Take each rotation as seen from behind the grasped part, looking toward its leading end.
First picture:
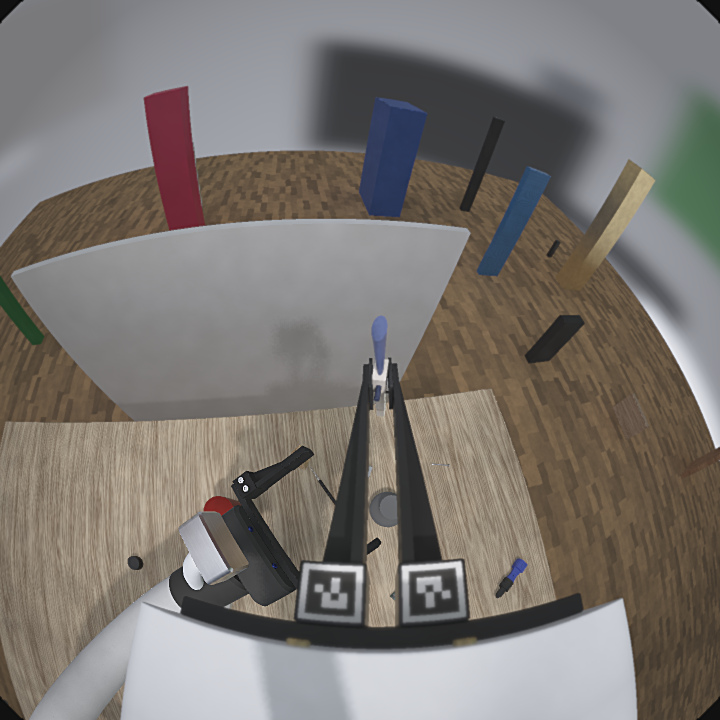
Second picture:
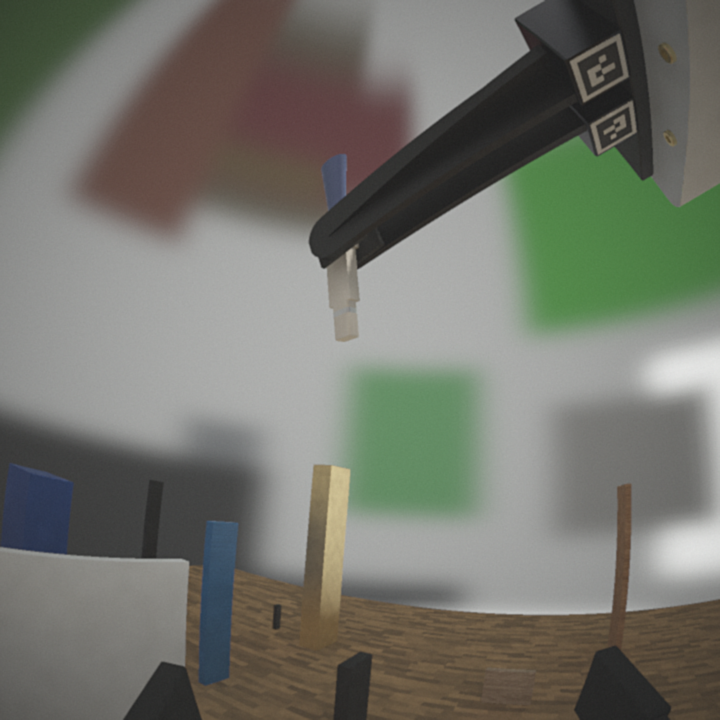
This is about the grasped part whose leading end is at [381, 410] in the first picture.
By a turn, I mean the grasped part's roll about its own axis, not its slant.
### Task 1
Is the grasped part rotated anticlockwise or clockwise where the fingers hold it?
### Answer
clockwise
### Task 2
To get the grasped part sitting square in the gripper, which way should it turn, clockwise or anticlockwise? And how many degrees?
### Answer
anticlockwise, 8.8°
